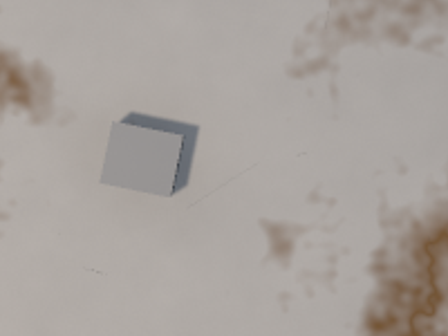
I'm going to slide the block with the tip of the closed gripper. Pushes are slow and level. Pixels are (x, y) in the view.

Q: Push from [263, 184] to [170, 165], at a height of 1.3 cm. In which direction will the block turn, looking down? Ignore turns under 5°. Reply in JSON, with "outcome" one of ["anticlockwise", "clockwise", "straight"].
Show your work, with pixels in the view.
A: In the view, it goes mostly left.
The center of mass is at [143, 158].
The push's line passes through the center of mass.
Pushing left, through the center of mass, slides it with almost no turn.
Answer: {"outcome": "straight"}
